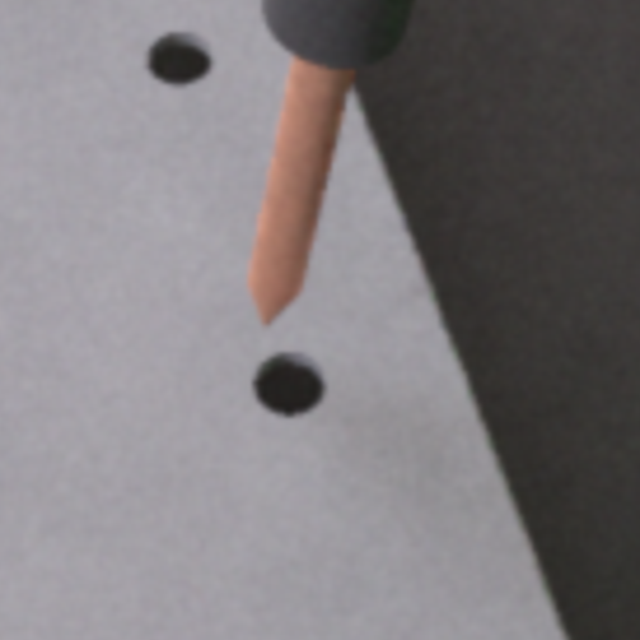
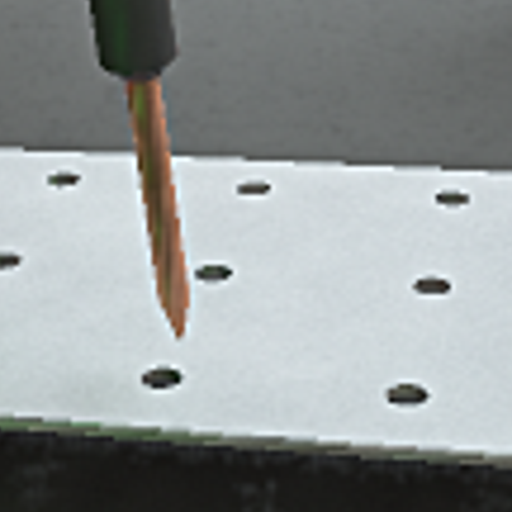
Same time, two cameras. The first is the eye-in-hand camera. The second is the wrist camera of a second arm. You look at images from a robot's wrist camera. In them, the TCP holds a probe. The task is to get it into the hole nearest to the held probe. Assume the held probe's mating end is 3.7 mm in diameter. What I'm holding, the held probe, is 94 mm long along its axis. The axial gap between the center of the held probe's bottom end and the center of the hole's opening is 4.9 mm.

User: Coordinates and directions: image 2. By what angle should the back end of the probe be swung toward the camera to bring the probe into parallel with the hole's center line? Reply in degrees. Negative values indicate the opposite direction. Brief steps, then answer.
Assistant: If it were straight, the probe would be seen about 63° from end-on
It's seen about 57° from end-on
Its back end leans 63 - 57 = 6° toward the camera, so its tip points away from the camera
Answer: -6
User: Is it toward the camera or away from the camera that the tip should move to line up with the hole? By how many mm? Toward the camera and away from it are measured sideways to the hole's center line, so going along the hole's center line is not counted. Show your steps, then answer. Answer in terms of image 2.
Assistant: Image 2: tip at [180, 338], hole at [161, 378]
Image 1: tip at [266, 322], hole at [289, 383]
Let g be the gap along the axis, d the offset away from image 2's camera, and s the offset to the right in image 2
s ≈ 2.4 mm
In image 2 it looks 4.5 mm out along the axis: 0.88 g + 0.48 d = 4.5
In image 1 it looks -1.5 mm across the axis (right is positive): -0.87 d - 0.49 s = -1.5
Solving: g = 4.9 mm, d = 0.4 mm
Answer: toward, 0.4 mm
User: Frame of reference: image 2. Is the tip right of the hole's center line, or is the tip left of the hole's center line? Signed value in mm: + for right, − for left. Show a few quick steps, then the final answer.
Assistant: Tip at [180, 338], hole at [161, 378]
Gap along the axis ≈ 4.9 mm
Pushed straight in, it lands at [182, 375]
Its miss has a component of 20.6 px right
Scale that way ≈ 8.41 px/mm
Offset = 20.6 / 8.41 = 2.4 mm
Answer: +2.4
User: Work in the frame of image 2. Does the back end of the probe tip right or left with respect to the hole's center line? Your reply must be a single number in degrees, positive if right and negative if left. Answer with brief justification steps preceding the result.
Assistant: Tip at [180, 338]
30 mm back along its center line: [146, 112]
If it were straight, that would be at [168, 98]
The difference has a component of 22.9 px left
At about 9.07 px/mm, that's 22.9 / 9.07 = 2.5 mm
Its back end leans asin(2.5 / 30) = 5° that way, so its tip points right
Answer: -5
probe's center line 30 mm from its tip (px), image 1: [321, 74]
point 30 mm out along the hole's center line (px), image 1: [280, 138]
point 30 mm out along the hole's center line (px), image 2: [148, 142]
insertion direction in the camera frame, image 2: [0.04, 0.90, 0.43]
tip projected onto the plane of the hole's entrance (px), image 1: [267, 359]
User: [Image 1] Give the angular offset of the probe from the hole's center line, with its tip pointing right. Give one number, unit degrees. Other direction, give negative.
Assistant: -8
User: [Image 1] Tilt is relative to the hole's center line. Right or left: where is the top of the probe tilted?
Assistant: right
